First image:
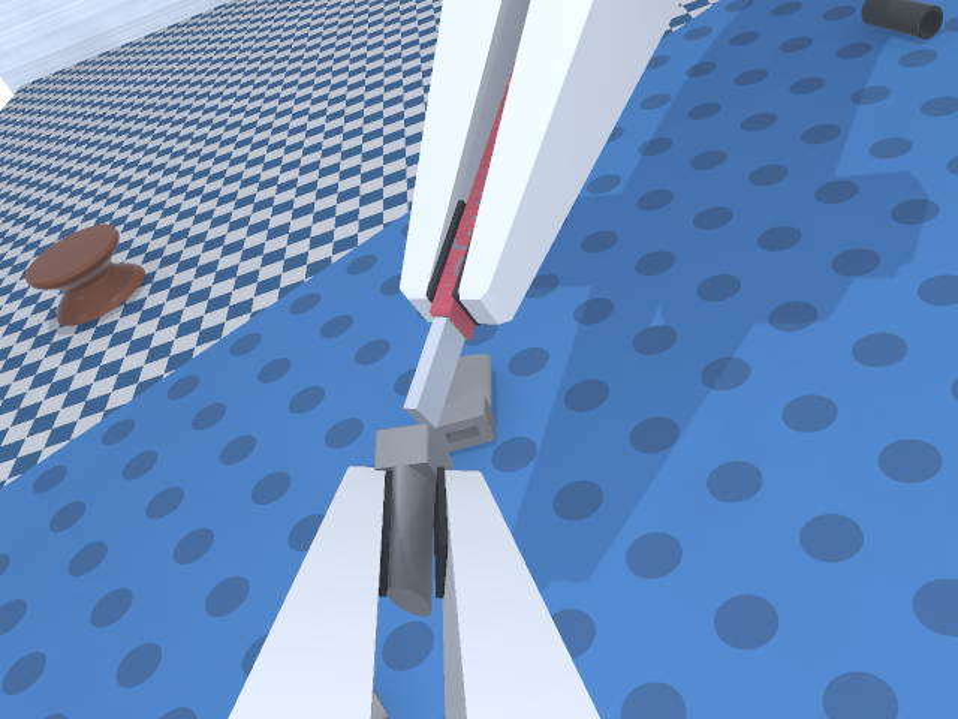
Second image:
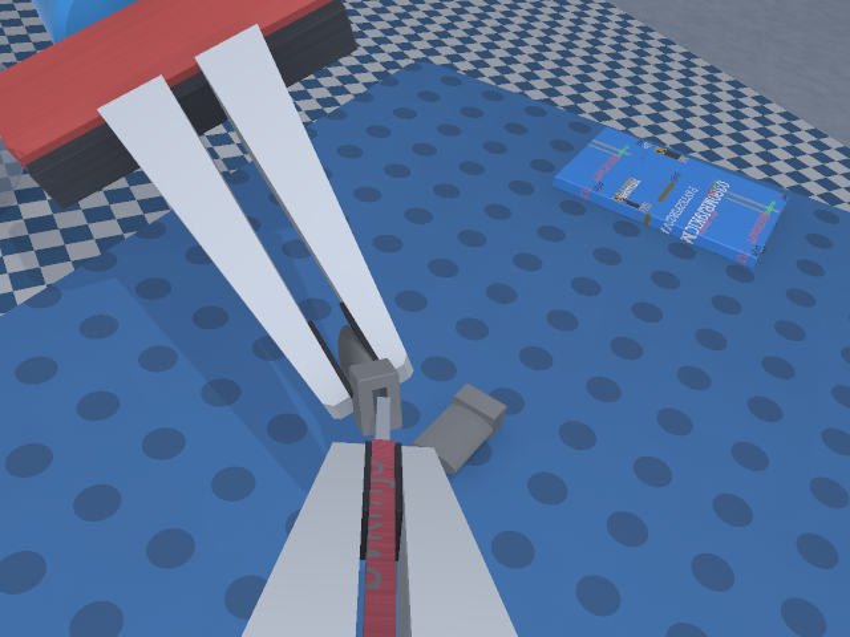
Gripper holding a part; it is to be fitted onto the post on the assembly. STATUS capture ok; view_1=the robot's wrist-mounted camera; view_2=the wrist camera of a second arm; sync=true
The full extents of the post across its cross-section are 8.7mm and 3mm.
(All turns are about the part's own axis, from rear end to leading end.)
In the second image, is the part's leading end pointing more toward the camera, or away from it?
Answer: Toward
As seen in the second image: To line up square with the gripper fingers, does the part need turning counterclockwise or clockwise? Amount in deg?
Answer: Counterclockwise, 21°
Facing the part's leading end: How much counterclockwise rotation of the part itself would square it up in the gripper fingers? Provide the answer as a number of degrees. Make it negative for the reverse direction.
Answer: 21
